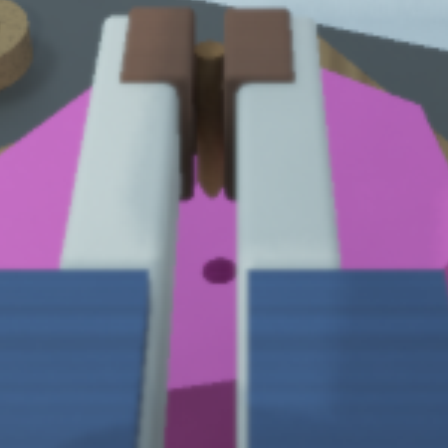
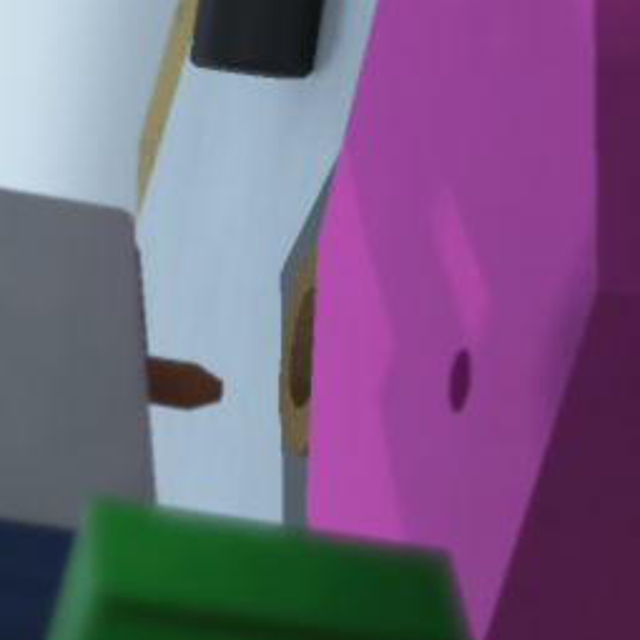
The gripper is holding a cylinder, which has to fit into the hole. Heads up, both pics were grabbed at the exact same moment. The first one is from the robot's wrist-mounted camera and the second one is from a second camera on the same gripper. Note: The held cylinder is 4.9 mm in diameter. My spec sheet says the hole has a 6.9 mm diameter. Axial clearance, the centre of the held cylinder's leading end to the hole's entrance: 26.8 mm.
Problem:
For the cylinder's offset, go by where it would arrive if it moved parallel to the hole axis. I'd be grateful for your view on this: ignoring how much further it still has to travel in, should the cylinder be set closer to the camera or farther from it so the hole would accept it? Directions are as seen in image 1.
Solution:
farther
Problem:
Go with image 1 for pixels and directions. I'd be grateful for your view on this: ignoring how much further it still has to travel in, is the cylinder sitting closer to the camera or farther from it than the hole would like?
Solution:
closer
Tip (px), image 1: (212,193)
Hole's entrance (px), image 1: (219,270)
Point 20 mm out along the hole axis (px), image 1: (214,193)
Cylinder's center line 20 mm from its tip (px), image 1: (210,103)
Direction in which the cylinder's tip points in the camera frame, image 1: [0.00, 0.83, 0.56]
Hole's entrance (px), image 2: (459,380)
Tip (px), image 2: (220,391)
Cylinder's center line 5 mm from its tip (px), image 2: (173,383)
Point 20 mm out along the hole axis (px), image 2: (277,356)
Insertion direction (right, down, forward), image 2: [0.99, 0.13, 0.09]
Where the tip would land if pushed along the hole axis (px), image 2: (473,423)
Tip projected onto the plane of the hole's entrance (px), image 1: (219,299)
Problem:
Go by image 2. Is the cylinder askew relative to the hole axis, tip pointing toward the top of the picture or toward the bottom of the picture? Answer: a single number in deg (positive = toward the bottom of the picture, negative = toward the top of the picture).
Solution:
1.9
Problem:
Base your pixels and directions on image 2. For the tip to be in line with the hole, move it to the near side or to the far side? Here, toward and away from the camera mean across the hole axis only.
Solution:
Far side
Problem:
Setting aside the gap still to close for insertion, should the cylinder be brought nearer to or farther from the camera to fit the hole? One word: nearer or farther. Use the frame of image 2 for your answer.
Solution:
farther
